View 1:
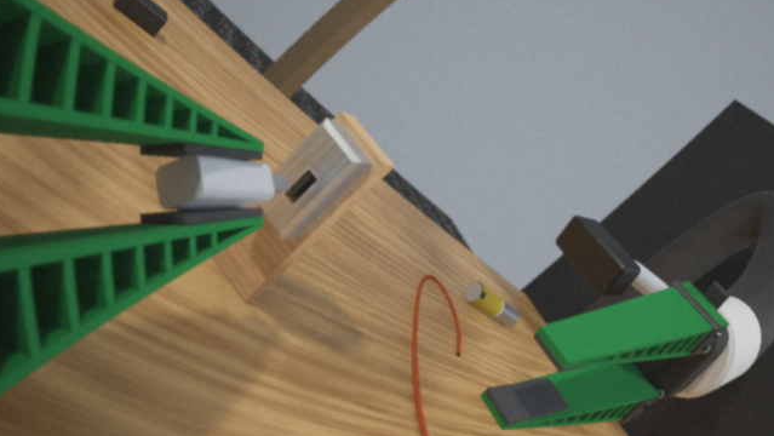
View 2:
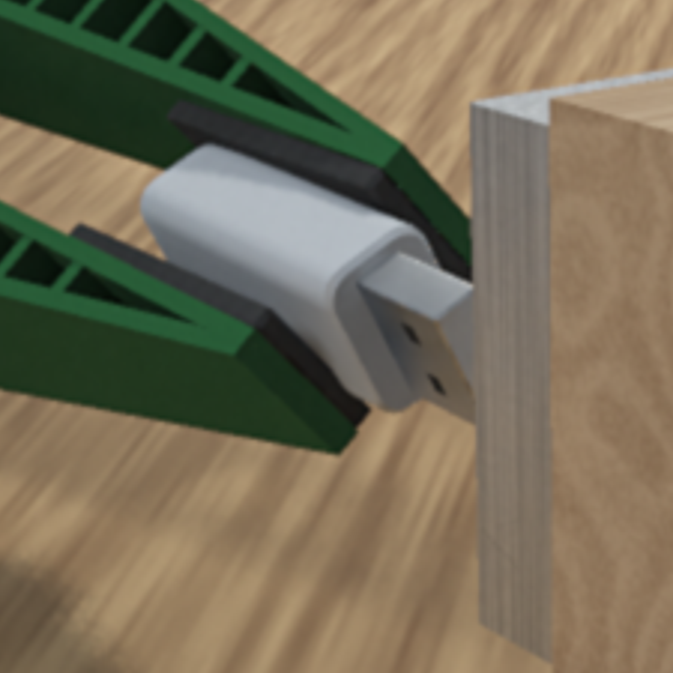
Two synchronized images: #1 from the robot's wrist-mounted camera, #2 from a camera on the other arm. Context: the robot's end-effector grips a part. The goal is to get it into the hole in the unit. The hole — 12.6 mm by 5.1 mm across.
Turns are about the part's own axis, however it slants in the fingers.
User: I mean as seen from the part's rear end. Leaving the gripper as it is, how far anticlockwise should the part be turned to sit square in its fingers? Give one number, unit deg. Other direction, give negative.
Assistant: -15.1
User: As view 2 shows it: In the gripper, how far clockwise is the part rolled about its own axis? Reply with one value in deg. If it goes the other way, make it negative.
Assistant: 15.1
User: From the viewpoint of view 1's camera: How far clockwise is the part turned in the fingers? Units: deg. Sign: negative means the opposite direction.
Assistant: -15.1
